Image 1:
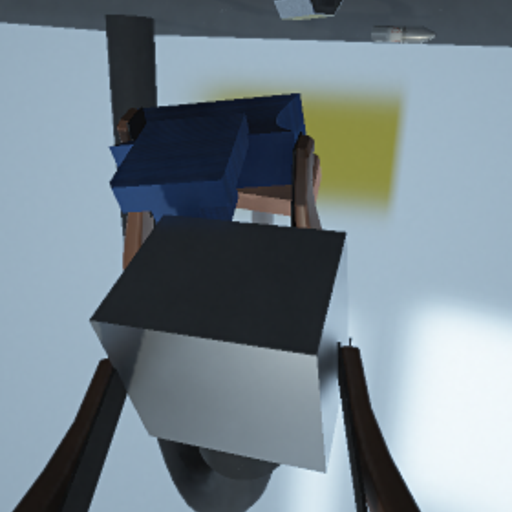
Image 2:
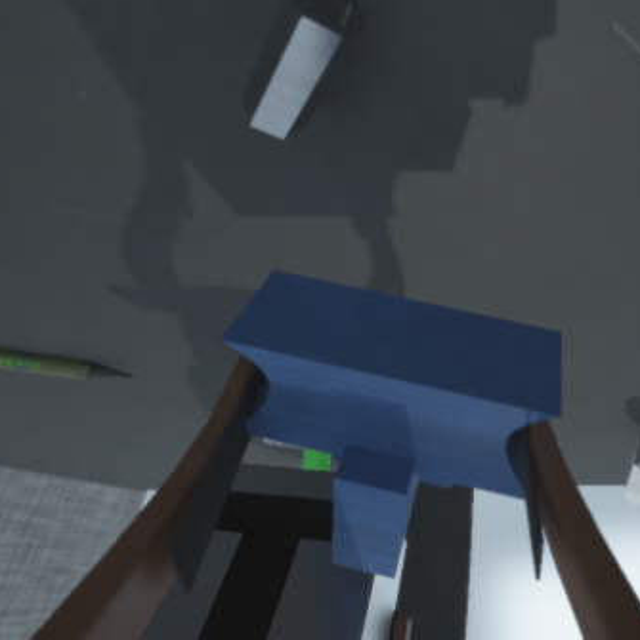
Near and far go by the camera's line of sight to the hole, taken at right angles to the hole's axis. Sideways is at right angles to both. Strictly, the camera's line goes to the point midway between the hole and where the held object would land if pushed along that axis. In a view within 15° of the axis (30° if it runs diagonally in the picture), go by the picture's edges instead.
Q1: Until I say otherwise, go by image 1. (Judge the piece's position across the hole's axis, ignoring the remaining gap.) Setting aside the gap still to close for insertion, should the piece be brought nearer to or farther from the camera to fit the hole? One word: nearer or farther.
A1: farther
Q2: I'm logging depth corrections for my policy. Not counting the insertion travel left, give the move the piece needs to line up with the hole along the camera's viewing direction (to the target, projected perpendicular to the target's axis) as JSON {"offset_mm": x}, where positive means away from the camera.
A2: {"offset_mm": 0.8}
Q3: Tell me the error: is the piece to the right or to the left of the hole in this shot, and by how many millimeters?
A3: To the left, 28.5 millimeters
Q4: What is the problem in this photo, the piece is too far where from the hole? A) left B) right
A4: A
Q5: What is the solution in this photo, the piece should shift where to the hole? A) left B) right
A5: B
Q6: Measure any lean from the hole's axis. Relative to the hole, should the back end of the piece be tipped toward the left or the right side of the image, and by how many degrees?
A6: Toward the right side, 8 degrees
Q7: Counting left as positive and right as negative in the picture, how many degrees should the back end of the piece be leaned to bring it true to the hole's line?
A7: -8°
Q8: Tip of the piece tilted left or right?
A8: Right
